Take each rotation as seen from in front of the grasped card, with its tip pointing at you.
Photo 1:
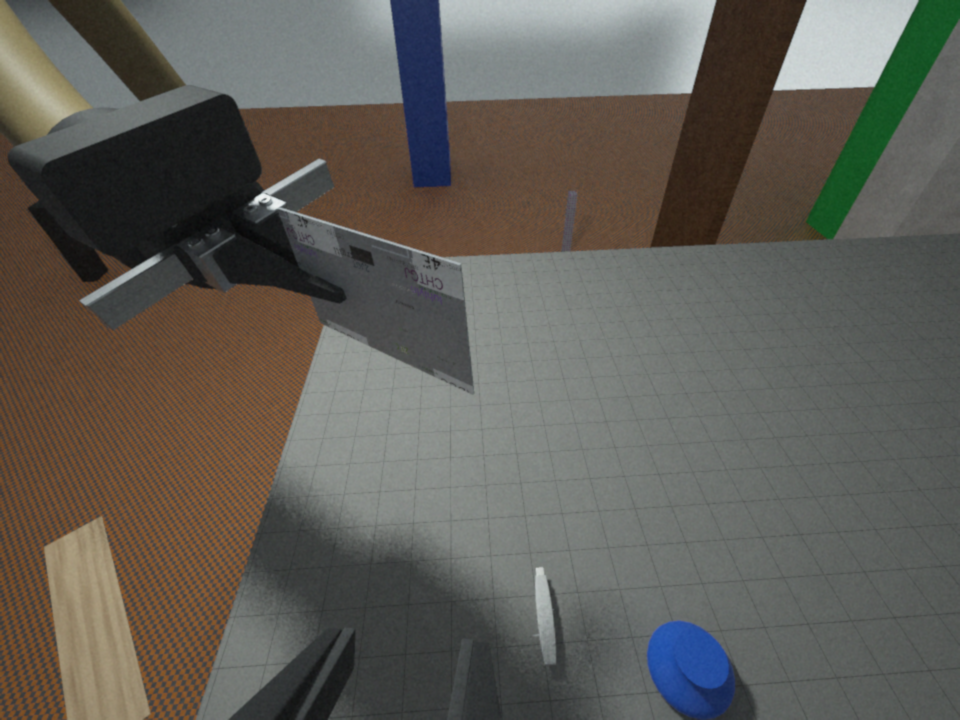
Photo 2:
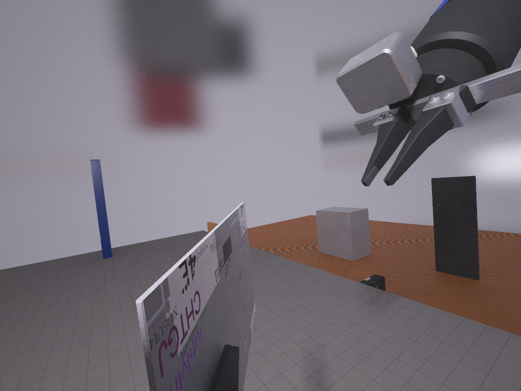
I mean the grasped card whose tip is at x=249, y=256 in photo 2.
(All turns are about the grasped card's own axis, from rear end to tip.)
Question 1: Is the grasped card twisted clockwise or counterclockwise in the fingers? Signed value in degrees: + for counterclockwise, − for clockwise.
-8
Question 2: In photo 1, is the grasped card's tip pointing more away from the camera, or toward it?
toward
